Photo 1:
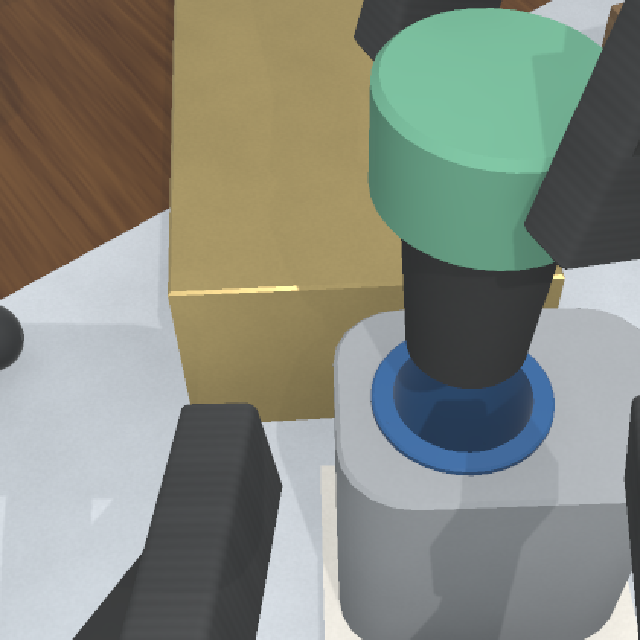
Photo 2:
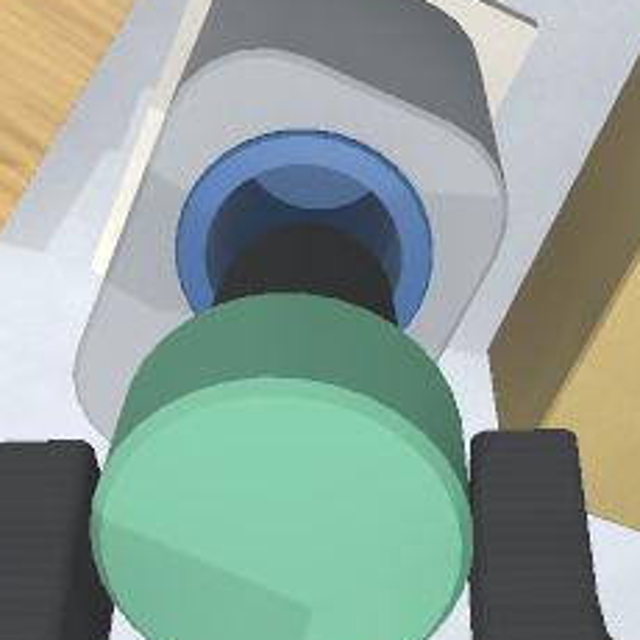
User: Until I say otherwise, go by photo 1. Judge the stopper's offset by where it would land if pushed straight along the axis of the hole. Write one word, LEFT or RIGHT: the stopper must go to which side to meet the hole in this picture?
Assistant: RIGHT
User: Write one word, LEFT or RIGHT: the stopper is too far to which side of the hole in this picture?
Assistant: LEFT
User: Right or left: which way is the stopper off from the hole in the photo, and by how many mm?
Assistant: Left, 1 mm
